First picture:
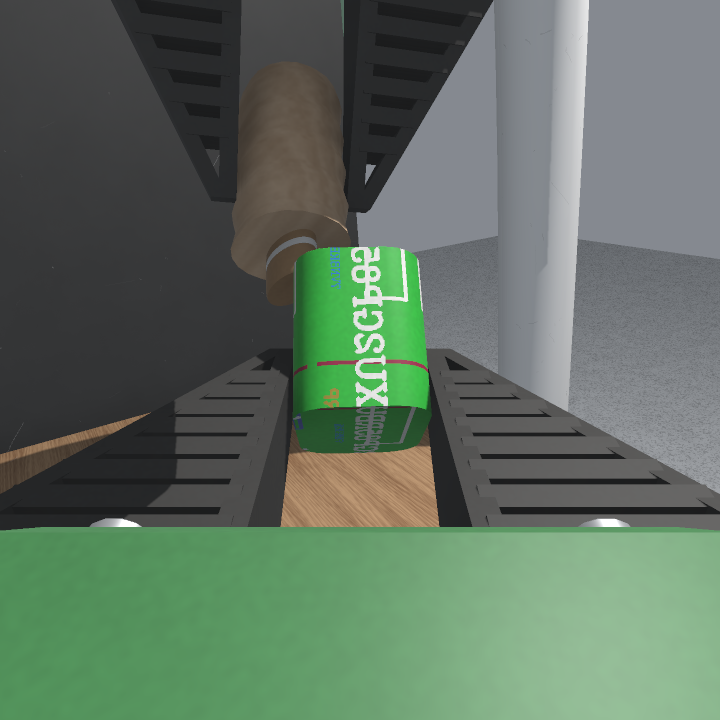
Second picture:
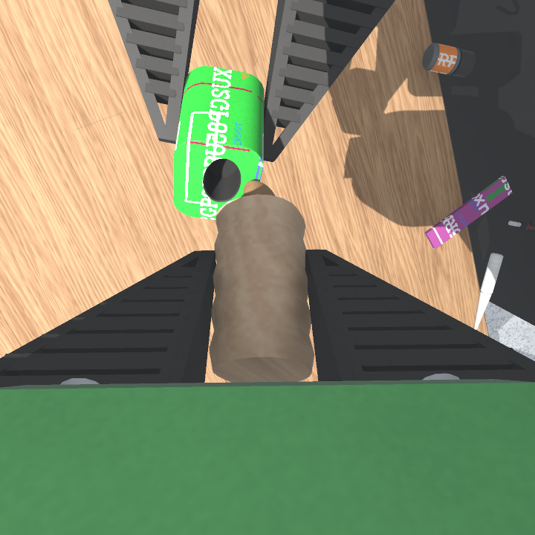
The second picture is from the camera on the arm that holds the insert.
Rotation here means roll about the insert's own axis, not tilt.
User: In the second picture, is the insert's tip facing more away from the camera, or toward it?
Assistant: away

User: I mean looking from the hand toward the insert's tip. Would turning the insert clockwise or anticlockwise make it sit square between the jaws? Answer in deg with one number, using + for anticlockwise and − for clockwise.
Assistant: -22
